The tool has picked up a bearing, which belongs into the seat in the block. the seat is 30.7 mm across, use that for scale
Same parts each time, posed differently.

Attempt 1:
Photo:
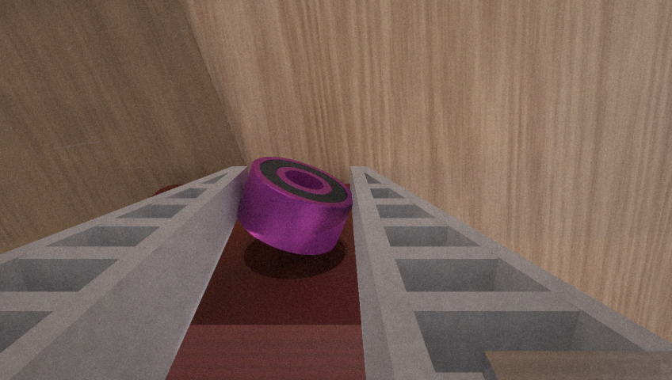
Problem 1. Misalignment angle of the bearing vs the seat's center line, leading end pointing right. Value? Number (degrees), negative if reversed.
-21

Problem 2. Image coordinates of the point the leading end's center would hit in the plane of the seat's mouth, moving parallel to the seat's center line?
(289, 253)

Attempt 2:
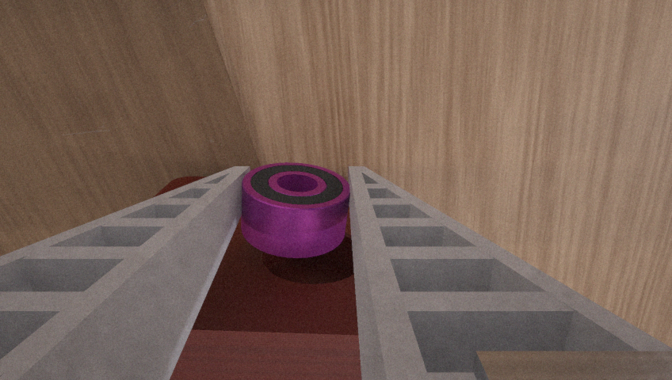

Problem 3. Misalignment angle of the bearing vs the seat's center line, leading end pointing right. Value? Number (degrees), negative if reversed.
-4

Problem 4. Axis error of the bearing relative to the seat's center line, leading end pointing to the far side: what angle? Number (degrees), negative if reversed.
3

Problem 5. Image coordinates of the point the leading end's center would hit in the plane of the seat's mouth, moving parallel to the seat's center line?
(293, 251)

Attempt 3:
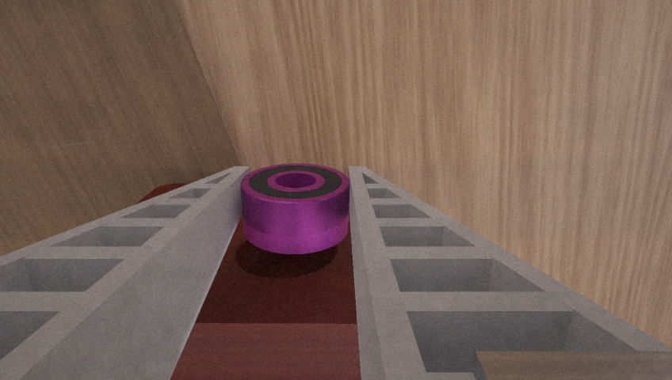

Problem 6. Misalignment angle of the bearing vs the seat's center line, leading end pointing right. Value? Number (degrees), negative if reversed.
-1

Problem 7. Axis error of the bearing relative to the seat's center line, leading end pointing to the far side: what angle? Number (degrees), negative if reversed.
2

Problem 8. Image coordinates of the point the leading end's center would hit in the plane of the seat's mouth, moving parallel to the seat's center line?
(297, 255)
